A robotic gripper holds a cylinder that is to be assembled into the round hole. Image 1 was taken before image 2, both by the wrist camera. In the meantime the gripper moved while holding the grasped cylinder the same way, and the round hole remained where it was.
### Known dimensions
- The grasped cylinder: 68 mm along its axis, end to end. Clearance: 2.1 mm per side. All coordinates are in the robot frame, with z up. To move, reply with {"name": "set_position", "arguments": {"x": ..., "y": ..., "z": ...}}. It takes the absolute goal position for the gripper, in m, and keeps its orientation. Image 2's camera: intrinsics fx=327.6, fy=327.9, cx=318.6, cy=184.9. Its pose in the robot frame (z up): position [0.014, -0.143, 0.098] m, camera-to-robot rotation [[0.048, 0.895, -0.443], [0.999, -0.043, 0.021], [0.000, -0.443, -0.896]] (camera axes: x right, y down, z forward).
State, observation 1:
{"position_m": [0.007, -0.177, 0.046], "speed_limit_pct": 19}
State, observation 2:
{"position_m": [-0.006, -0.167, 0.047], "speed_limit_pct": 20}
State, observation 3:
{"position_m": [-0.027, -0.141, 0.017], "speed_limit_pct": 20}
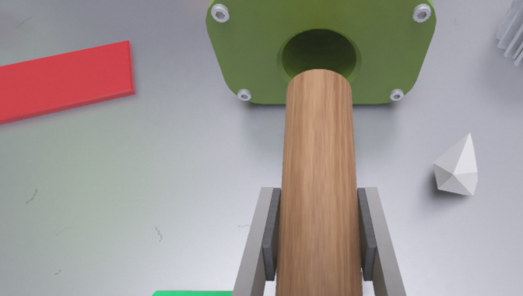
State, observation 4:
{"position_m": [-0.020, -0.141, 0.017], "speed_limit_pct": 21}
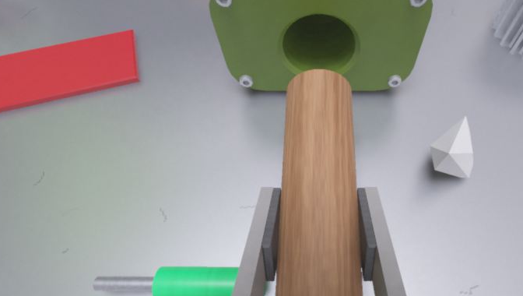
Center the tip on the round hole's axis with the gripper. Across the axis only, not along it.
{"name": "set_position", "arguments": {"x": -0.020, "y": -0.141, "z": 0.018}}
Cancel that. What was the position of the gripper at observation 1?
[0.007, -0.177, 0.046]
